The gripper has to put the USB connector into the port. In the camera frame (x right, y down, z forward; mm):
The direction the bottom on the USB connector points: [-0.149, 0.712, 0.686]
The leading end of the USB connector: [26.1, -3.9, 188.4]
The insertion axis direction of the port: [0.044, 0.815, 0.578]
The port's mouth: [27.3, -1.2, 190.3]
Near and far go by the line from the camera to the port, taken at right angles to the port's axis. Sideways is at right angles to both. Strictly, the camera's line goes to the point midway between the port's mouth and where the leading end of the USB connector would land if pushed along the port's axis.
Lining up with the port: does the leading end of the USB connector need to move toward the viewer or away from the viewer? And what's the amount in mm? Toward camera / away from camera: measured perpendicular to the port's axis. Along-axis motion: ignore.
Away, 0.2 mm
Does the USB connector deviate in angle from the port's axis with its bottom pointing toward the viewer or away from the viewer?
Away
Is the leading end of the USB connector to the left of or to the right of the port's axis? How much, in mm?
Left, 1.0 mm
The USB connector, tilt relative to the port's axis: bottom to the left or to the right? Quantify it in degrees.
Left, 12°
